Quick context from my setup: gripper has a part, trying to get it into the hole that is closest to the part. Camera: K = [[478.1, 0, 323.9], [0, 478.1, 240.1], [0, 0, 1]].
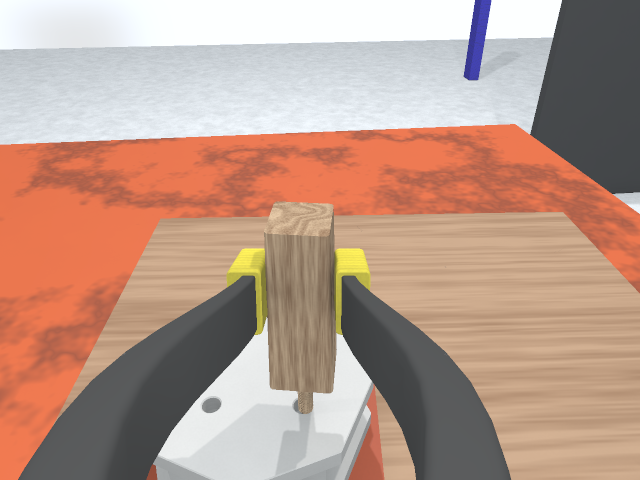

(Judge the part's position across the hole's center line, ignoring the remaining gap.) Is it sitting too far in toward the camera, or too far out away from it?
Too far in toward the camera
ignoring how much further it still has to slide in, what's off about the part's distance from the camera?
it's too close
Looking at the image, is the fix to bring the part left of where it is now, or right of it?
The fix is to bring it left.
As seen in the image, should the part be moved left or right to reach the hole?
Left
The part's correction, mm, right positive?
-1.2 mm
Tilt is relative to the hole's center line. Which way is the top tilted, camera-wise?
Toward the camera.
